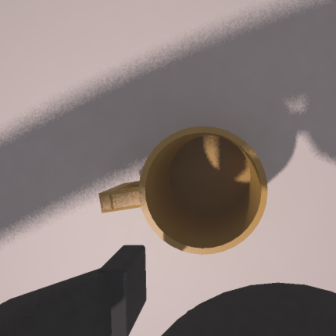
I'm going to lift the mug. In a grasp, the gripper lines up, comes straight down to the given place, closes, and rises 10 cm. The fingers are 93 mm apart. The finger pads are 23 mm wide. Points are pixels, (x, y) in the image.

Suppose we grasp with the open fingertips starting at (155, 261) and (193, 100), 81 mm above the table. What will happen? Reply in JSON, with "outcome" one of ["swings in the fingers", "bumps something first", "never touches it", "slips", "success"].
{"outcome": "success"}
